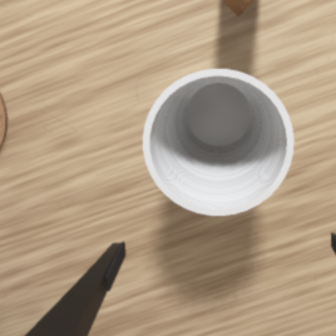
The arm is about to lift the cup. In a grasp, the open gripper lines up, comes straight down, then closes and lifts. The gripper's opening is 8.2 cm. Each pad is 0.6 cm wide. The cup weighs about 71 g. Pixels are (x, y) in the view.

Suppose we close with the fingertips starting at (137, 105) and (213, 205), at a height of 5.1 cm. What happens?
It slips out as the fingers close.
